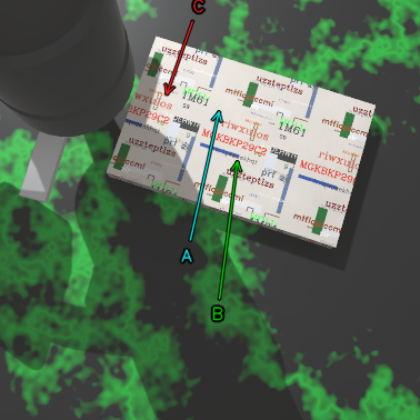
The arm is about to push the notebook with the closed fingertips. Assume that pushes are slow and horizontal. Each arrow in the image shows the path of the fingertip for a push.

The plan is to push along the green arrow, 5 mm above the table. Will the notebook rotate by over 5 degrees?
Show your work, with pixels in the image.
The push goes from [219, 298] to [237, 161].
In the image, it goes mostly up.
The center of mass is at [241, 141].
The push's line passes through the center of mass.
Pushing up, through the center of mass, slides it with almost no turn.
Answer: No.
